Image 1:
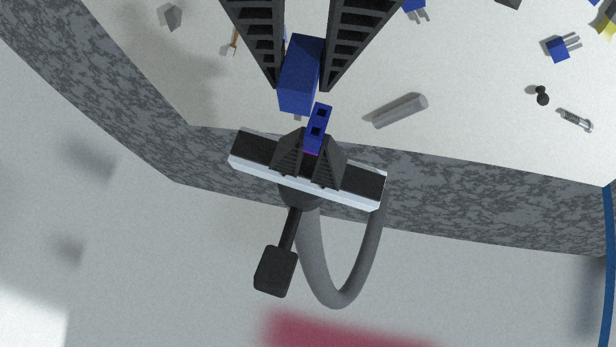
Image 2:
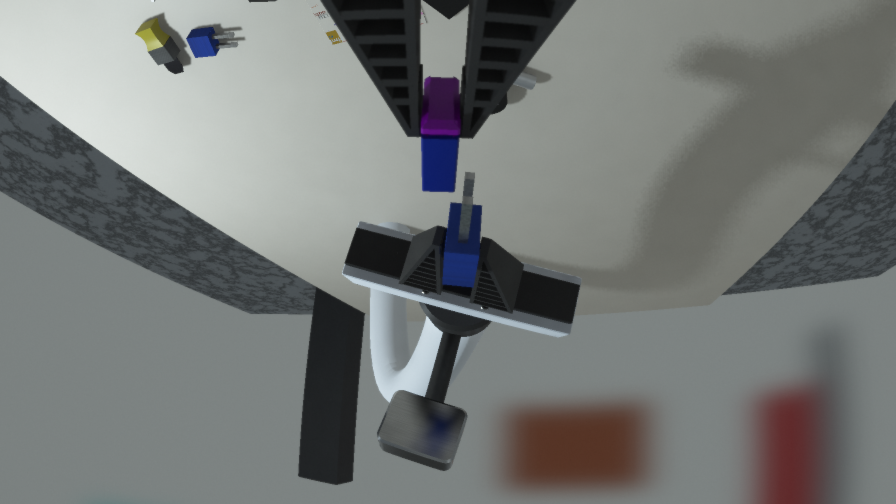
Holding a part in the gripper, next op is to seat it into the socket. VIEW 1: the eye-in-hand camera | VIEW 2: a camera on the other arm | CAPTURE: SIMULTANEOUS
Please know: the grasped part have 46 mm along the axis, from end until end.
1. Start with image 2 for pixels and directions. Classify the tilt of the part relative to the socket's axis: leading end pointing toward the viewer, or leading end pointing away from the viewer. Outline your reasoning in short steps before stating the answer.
Leading end at (468, 187)
30 mm back along its center line: (462, 239)
If it were straight, that would be at (462, 233)
The difference has a component of 6.3 px toward the viewer
At about 2.11 px/mm, that's 6.3 / 2.11 = 3.0 mm
Its rear end leans asin(3.0 / 30) = 6° that way, so its leading end points away from the viewer
Final answer: away
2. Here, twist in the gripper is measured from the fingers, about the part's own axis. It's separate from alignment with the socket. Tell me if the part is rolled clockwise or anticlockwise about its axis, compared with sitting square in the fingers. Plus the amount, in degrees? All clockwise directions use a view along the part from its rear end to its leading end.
10° clockwise
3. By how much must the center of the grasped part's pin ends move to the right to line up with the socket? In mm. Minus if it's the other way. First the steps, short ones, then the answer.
Leading end at (468, 187), socket at (439, 164)
Gap along the axis ≈ 11.1 mm
Pushed straight in, it lands at (471, 166)
Its miss has a component of 32.3 px to the right
Scale that way ≈ 3.09 px/mm
Offset = 32.3 / 3.09 = 10.5 mm
Final answer: -10.5
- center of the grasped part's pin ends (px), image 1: (300, 106)
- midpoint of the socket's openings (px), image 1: (318, 120)
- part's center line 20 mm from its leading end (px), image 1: (301, 90)
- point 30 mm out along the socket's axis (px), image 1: (324, 93)
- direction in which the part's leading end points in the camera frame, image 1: [-0.03, 0.14, 0.99]
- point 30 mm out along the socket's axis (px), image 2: (437, 216)
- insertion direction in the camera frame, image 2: [0.04, -0.49, -0.87]
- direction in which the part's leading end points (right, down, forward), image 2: [0.04, -0.57, -0.82]
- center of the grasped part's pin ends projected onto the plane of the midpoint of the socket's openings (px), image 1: (300, 115)
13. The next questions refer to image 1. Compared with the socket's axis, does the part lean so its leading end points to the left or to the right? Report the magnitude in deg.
1° right
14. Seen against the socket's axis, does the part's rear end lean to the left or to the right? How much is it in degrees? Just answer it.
1° left
